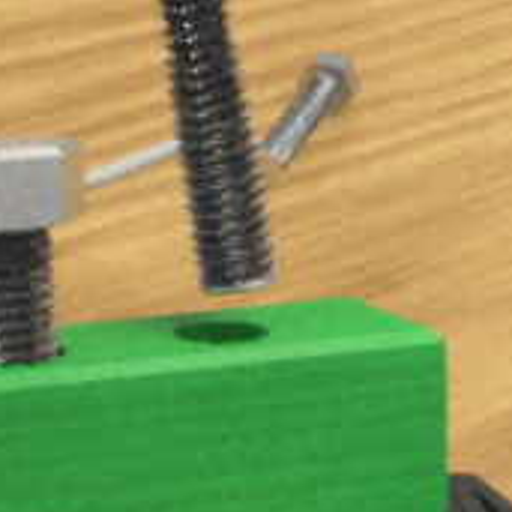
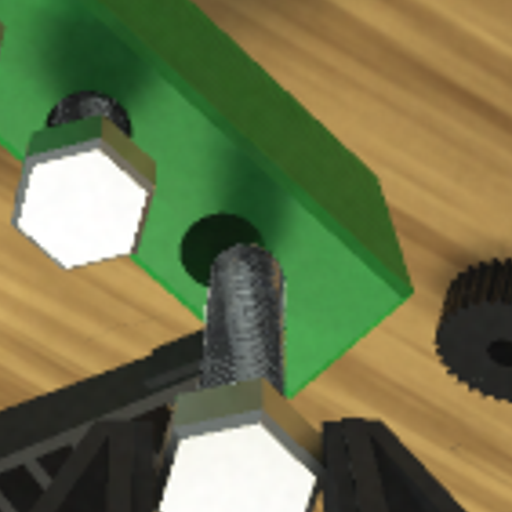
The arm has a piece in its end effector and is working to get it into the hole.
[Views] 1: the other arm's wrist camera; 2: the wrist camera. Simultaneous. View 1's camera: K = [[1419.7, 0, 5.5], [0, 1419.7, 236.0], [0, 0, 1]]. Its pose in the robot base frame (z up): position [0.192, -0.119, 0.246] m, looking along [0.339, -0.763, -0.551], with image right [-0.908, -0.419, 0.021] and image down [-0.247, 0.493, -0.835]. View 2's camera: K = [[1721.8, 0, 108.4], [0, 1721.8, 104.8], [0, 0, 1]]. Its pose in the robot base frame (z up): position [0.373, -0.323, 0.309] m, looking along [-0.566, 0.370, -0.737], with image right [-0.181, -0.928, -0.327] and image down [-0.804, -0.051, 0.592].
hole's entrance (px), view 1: (221, 332)
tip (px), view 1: (239, 284)
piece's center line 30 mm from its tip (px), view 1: (197, 35)
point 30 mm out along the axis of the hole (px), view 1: (213, 78)
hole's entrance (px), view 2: (222, 251)
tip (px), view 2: (246, 277)
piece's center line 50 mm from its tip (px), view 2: (239, 446)
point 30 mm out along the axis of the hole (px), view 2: (233, 363)
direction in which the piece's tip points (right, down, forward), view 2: [0.09, -0.26, 0.96]
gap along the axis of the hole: 5 mm
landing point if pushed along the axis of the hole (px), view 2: (244, 259)
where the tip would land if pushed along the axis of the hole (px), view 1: (240, 327)

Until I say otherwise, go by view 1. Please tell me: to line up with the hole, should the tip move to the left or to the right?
left

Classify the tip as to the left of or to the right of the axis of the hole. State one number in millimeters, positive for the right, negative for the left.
+2

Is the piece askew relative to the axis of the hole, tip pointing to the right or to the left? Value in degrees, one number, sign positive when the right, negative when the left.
+8

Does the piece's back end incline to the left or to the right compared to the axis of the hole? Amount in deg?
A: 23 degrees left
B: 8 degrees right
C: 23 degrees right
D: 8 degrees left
D

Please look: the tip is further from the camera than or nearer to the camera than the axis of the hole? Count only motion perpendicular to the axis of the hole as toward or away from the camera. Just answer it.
further

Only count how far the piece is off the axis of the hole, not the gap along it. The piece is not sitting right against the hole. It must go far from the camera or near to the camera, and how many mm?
Near to the camera, by 2 mm.

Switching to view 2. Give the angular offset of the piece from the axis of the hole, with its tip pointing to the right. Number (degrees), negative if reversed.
+3

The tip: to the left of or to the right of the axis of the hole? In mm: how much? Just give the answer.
right, 3 mm

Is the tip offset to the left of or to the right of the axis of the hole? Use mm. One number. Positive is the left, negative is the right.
-3
